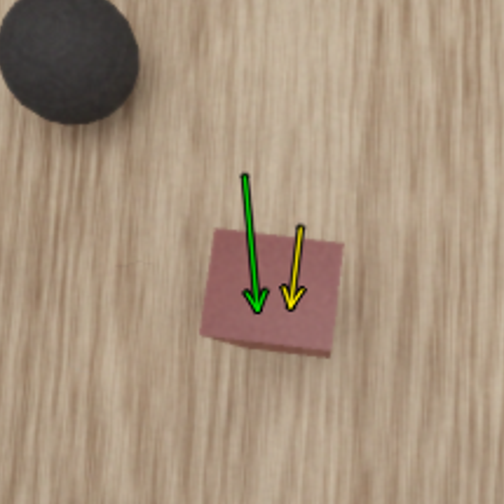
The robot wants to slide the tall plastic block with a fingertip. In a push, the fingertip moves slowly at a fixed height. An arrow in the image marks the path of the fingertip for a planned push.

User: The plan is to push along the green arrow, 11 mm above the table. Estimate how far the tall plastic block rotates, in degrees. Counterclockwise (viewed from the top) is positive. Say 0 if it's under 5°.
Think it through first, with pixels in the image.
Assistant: The push goes from (244, 176) to (257, 310).
In the image, it goes mostly down.
The center of mass is at (283, 306). Projected to the push's height, it's at (289, 315).
The push's line passes left of the center of mass.
Pushing down, left of the center of mass, turns it counterclockwise.
Answer: 38
